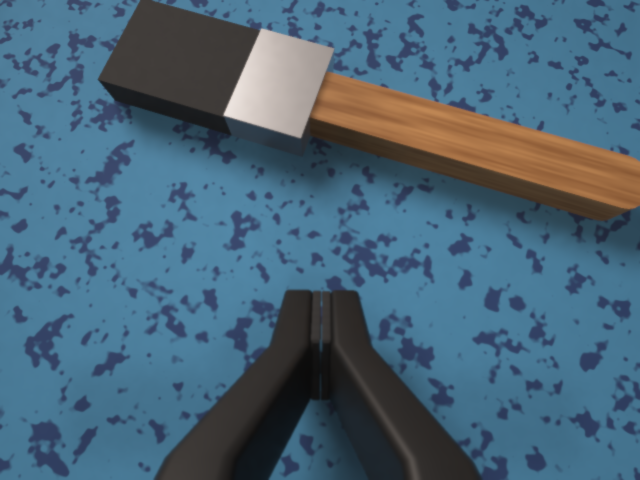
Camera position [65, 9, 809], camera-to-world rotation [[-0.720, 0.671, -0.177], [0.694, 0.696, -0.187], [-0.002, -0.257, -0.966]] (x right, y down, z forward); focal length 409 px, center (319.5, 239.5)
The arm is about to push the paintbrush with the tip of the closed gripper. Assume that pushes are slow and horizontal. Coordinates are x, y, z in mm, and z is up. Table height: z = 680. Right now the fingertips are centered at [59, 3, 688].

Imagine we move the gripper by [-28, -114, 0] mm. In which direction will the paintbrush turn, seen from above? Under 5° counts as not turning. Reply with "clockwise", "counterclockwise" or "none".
clockwise
